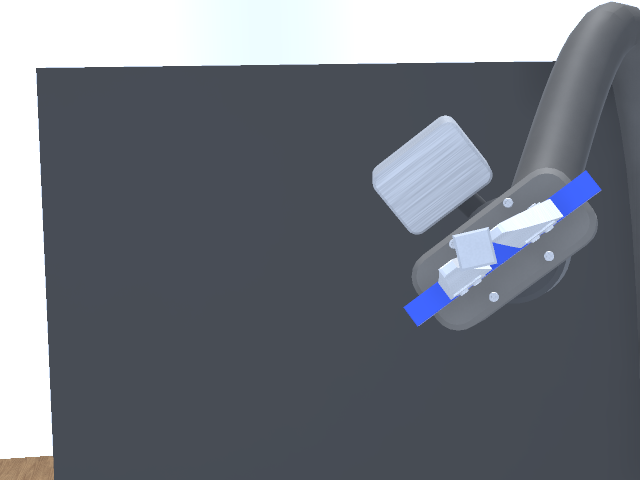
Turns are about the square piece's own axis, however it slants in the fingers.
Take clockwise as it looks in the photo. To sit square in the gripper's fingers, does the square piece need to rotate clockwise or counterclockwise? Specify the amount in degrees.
Counterclockwise, 24 degrees
